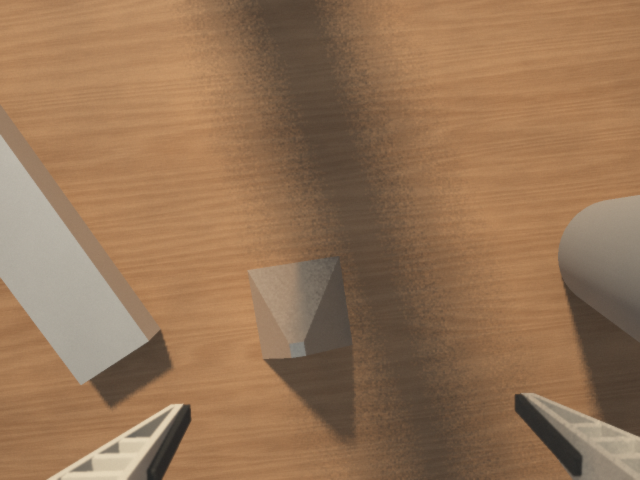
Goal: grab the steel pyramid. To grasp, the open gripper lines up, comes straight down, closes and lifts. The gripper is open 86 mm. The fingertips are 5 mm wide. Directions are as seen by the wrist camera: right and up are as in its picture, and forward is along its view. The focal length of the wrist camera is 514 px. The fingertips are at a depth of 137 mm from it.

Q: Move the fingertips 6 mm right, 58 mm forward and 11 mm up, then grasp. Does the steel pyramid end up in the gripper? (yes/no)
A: yes

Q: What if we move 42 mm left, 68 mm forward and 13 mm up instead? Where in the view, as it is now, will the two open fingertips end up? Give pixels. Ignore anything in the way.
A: (129, 321) and (345, 315)

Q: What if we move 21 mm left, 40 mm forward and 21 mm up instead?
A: (159, 310) and (410, 303)

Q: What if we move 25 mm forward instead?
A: (211, 385) and (484, 377)

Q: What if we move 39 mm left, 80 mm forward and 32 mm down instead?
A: (147, 423) and (351, 416)

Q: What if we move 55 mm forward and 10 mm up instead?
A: (228, 334) and (458, 327)

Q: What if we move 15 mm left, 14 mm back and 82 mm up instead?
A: (112, 87) and (473, 80)
